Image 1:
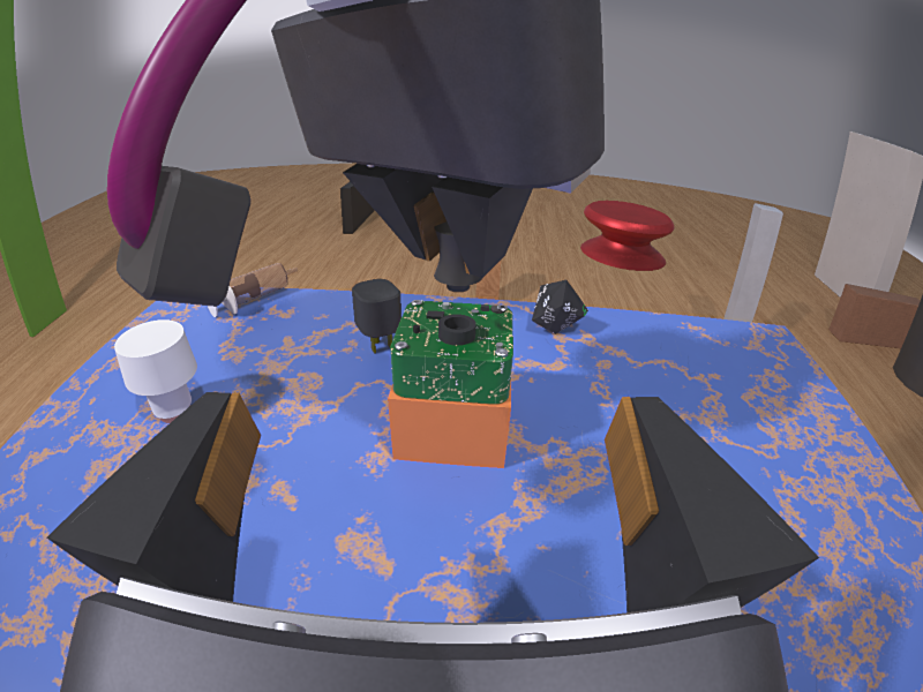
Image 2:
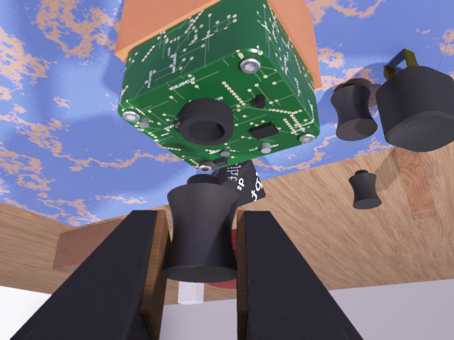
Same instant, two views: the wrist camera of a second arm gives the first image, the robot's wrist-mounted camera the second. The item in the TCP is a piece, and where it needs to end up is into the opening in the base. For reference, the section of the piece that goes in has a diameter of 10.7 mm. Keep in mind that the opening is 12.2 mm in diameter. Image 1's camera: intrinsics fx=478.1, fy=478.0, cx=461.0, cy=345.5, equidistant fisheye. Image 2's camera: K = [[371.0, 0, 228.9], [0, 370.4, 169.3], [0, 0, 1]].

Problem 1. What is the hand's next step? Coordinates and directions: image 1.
It's lined up and straight, so guide it straight in.
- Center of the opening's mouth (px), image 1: [457, 323]
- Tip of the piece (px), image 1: [458, 287]
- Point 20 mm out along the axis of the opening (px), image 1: [458, 284]
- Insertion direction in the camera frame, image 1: [-0.03, 0.85, 0.53]
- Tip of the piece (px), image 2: [204, 181]
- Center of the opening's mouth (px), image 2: [206, 131]
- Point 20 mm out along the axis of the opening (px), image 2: [204, 186]
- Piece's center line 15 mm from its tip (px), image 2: [202, 228]
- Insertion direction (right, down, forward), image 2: [0.00, -0.88, 0.47]
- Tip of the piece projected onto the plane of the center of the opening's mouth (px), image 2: [206, 131]
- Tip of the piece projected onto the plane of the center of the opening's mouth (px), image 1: [457, 323]
